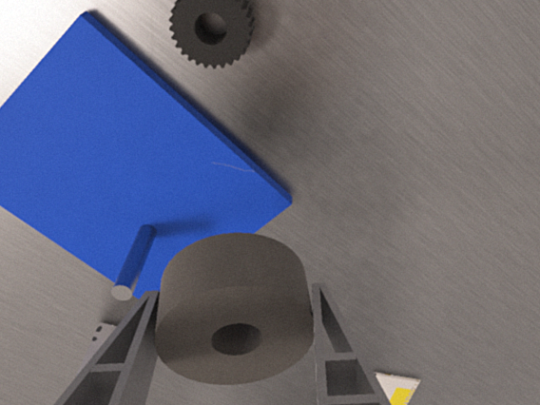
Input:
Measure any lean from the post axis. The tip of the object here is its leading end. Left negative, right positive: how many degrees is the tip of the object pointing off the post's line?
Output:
-9°
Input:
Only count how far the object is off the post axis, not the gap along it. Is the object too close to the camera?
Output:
Yes.
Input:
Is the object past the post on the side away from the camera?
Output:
No
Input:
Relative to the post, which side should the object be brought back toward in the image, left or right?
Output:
Left
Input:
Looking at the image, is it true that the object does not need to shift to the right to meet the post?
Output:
Yes
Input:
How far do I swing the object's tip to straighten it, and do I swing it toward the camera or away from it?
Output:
3°, away from the camera
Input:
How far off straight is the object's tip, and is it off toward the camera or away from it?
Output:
3°, toward the camera
